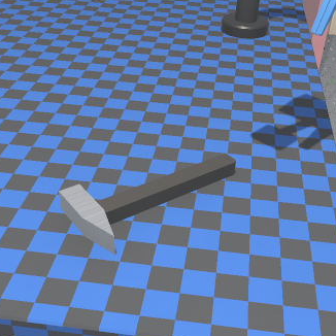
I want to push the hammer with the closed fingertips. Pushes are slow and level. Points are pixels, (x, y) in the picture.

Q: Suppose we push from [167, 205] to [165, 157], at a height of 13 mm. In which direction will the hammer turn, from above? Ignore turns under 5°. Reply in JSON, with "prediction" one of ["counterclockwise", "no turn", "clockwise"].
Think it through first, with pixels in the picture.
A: In the picture, it goes mostly up.
The center of mass is at [97, 211].
The push's line passes right of the center of mass.
Pushing up, right of the center of mass, turns it counterclockwise.
Answer: {"prediction": "counterclockwise"}
